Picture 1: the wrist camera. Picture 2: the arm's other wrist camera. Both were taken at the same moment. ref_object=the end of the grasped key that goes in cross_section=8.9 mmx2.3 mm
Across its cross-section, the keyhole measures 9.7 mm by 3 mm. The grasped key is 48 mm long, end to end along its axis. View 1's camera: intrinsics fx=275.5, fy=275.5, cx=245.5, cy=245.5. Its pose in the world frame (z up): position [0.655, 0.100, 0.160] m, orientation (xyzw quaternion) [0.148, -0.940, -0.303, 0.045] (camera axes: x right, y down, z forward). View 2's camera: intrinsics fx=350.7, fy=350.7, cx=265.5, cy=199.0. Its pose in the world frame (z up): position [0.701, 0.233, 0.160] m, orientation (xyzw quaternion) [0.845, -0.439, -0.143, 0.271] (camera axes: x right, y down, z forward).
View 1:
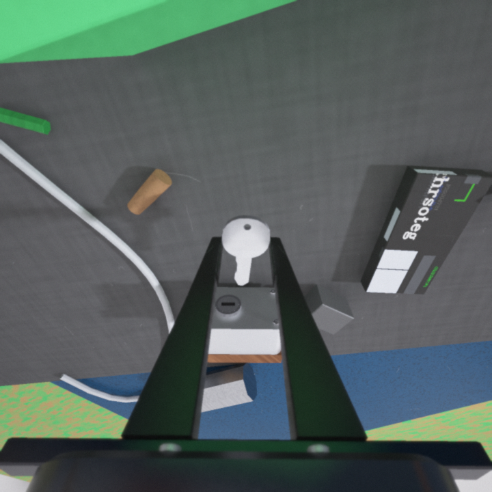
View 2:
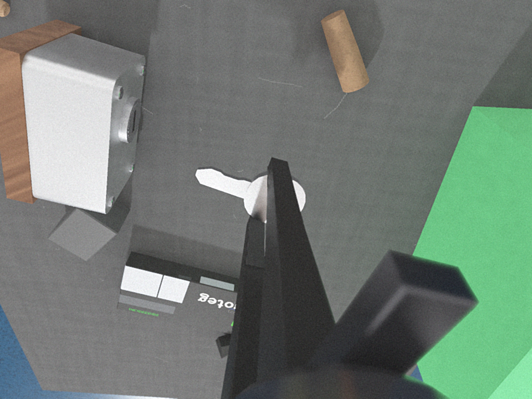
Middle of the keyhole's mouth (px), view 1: (228,304)
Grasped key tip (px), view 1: (240,283)
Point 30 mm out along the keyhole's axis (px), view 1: (226,272)
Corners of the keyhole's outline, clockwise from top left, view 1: (221,302), (235,302), (234,305), (221,305)
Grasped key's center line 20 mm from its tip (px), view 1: (243,258)
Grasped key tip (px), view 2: (196,171)
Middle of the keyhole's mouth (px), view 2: (134,121)
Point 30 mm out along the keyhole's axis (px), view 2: (206,141)
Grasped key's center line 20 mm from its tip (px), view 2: (242,187)
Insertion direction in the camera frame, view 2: [-0.95, -0.25, -0.17]
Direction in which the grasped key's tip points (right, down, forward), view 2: [-0.92, -0.32, -0.21]
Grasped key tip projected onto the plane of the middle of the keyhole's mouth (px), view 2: (124,151)
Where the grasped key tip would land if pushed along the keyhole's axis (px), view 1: (240,315)

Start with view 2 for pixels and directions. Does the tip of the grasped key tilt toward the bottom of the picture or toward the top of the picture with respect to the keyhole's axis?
Up

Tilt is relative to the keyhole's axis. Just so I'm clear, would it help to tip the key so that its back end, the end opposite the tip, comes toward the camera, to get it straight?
Yes

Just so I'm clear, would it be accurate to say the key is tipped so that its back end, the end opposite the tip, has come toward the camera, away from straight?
No

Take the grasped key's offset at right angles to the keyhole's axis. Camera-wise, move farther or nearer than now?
Farther

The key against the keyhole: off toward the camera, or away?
toward the camera
